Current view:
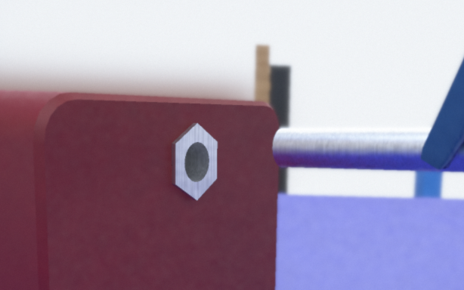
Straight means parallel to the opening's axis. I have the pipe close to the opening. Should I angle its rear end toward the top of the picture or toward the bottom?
Bottom
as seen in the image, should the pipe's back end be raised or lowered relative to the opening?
it should be lowered.
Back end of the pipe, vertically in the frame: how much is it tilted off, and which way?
3°, up
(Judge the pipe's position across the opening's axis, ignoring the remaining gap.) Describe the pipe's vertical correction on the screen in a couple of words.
Move it down
